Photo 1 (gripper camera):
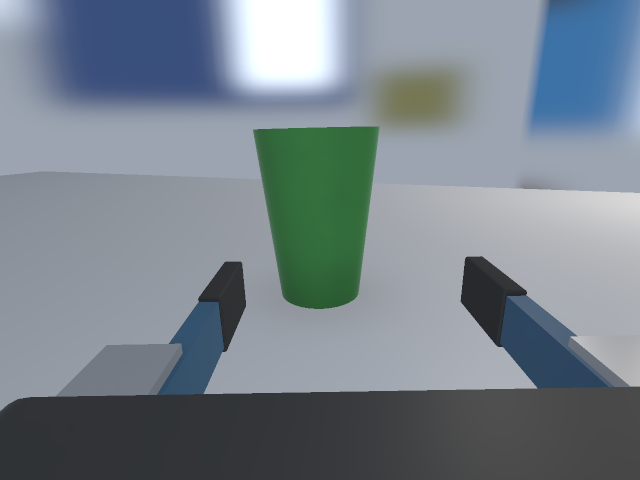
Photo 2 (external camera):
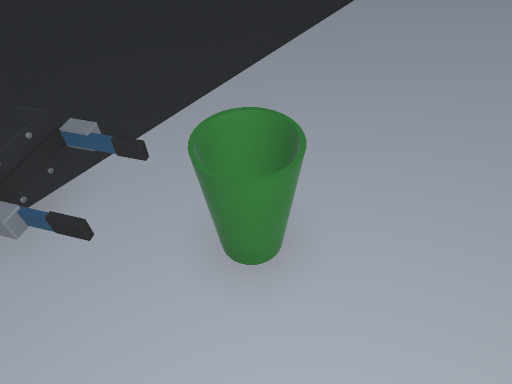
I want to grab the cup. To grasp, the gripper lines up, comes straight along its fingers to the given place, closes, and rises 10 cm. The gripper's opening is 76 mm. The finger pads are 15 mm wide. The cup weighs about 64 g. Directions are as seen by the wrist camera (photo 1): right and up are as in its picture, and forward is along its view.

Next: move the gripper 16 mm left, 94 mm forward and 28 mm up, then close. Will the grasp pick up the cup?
Yes
